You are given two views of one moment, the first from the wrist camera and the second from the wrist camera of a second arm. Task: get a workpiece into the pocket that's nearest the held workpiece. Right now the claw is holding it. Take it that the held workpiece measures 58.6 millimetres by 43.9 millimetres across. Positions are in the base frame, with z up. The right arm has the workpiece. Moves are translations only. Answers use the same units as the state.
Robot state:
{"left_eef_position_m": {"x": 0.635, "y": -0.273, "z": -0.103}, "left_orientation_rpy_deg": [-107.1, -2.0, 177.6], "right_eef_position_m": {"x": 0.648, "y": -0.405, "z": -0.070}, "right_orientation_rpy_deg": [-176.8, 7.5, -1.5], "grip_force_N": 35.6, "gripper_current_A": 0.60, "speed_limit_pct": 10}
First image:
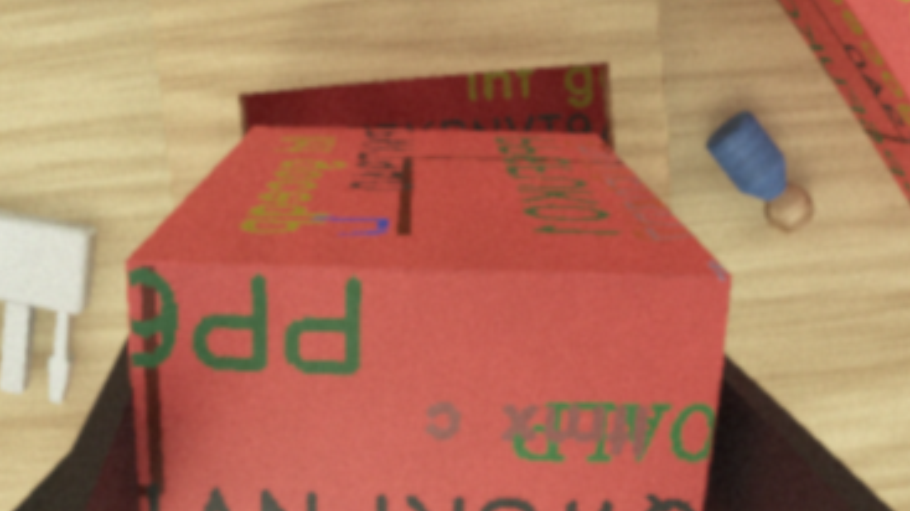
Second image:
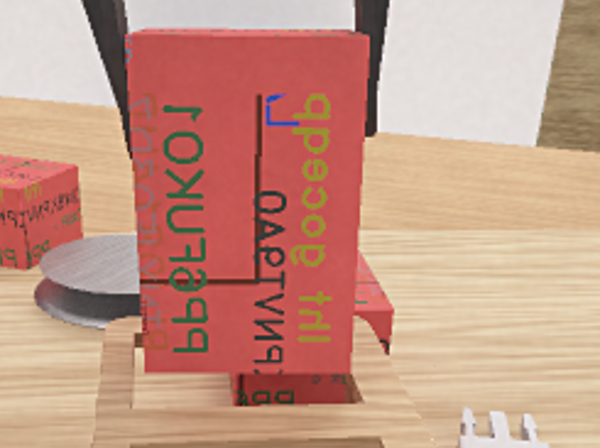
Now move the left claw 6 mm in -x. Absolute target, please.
{"x": 0.629, "y": -0.273, "z": -0.103}
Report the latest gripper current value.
0.60 A
